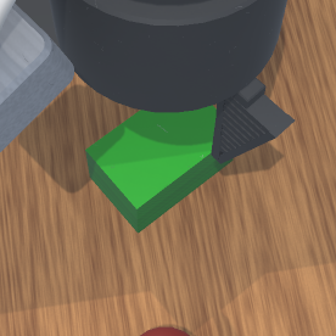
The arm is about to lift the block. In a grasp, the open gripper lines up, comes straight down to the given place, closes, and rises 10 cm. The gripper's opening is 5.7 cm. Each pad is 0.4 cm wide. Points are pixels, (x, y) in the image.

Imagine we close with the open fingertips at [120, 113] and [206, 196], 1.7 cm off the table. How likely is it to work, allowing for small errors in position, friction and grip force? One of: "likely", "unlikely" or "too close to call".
likely
